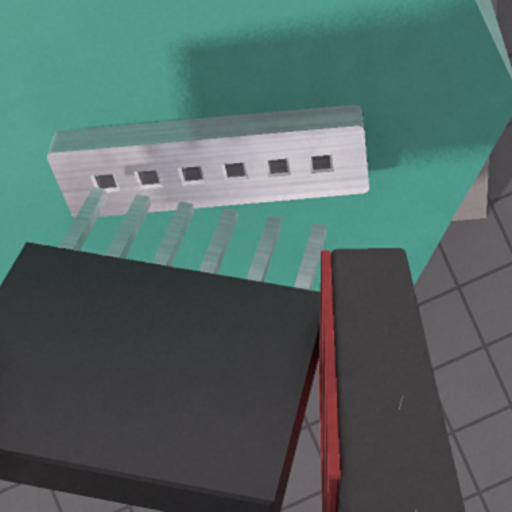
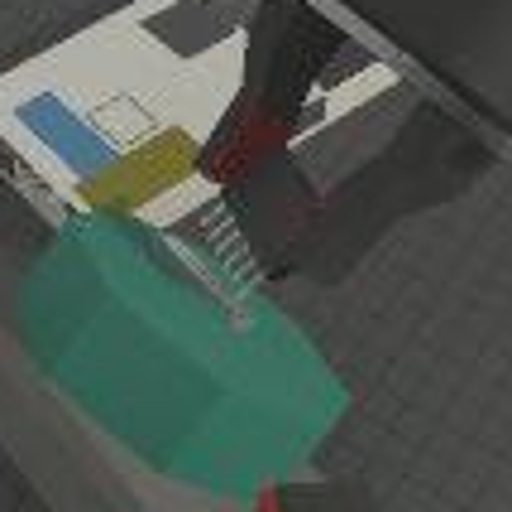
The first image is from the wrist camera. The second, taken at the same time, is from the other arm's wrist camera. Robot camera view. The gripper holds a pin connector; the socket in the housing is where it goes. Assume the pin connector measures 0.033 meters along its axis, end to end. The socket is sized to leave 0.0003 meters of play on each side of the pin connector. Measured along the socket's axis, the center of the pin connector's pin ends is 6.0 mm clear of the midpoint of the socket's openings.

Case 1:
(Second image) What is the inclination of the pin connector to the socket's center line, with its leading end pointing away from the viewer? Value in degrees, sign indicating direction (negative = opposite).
6

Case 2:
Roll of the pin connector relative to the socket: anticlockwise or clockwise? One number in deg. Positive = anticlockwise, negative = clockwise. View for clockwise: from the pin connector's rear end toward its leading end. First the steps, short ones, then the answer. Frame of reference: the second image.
Across its leading end, its midline runs from (201, 223) to (240, 298)
Matched to the socket, that would run from (198, 222) to (243, 299)
So it's rolled about 7° clockwise
Answer: -7

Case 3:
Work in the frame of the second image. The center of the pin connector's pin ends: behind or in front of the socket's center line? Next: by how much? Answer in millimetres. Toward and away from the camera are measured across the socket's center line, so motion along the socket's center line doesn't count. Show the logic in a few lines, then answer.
The second image: leading end at (220, 260), socket at (207, 276)
The first image: leading end at (208, 210), socket at (213, 173)
Let g be the gap along the axis, d the offset away from the second image's camera, and s the offset to the right in the second image
s ≈ 0.1 mm
In the second image it looks 5.8 mm out along the axis: 0.96 g + 0.26 d = 5.8
In the first image it looks -0.1 mm across the axis (right is positive): 0.71 d - 0.71 s = -0.1
Solving: g = 6.1 mm, d = 0.0 mm
Answer: 0.0 mm

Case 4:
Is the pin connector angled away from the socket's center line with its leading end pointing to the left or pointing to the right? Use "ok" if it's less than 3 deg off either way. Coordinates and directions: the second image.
left
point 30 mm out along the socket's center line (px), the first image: (192, 395)
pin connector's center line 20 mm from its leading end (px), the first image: (146, 360)
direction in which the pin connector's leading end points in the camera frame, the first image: [0.17, -0.70, 0.69]
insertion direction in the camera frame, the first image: [-0.06, -0.69, 0.72]
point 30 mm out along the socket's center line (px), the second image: (271, 191)
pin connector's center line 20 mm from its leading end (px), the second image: (272, 215)
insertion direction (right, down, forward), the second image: [-0.56, 0.74, 0.37]
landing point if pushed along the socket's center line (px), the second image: (207, 276)
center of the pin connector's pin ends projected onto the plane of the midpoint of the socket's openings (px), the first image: (212, 173)
